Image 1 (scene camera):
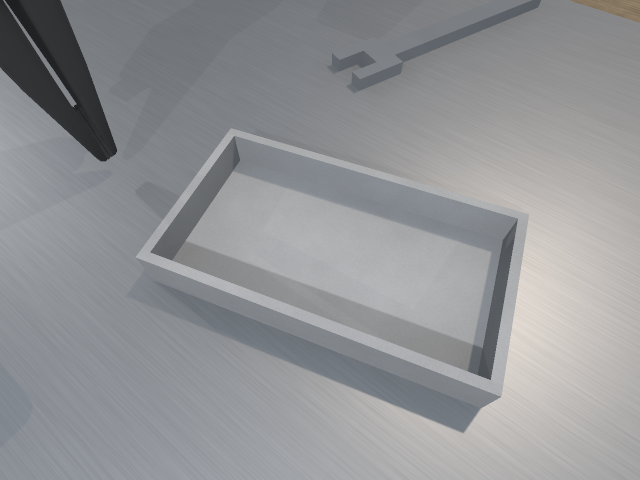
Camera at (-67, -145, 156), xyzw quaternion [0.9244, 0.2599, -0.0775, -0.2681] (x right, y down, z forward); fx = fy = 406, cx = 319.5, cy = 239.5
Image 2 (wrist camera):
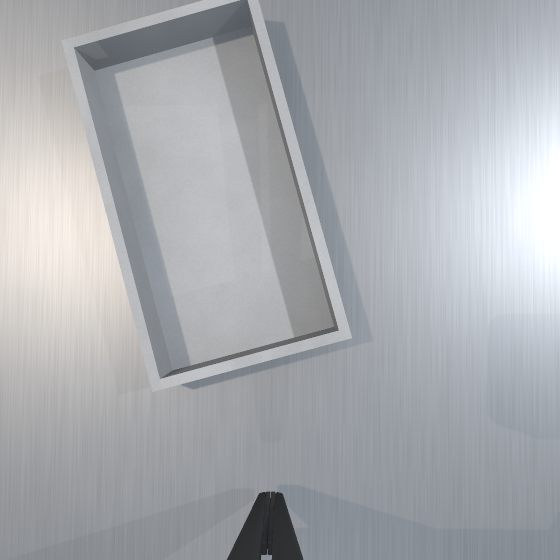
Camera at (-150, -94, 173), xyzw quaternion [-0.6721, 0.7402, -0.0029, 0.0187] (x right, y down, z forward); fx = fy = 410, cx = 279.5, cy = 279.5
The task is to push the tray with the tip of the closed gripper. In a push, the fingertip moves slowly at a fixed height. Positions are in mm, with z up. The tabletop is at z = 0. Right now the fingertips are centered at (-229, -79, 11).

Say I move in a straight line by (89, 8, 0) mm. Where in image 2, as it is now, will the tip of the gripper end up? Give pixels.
(230, 271)

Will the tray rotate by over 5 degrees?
No.

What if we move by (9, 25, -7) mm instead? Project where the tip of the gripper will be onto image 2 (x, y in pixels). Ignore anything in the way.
(208, 471)
